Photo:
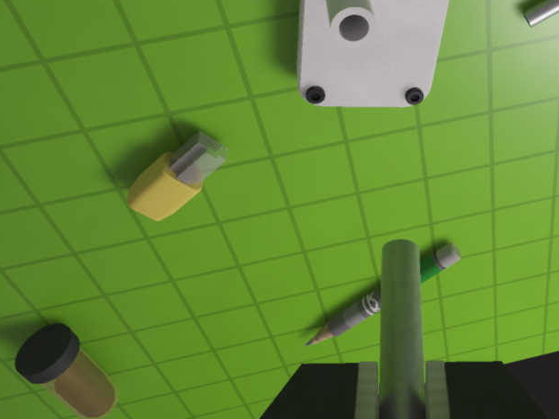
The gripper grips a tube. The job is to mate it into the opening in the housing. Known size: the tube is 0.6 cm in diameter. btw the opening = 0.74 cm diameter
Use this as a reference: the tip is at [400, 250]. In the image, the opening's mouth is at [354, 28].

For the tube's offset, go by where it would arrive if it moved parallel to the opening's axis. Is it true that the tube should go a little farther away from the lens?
No

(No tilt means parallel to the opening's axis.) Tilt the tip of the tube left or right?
Left

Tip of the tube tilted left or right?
Right

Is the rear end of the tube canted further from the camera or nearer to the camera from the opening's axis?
Further

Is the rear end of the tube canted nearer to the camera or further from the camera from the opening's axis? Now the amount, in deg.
3 degrees further
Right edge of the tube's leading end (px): [418, 248]
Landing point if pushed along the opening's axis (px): [355, 47]
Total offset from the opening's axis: 6 mm
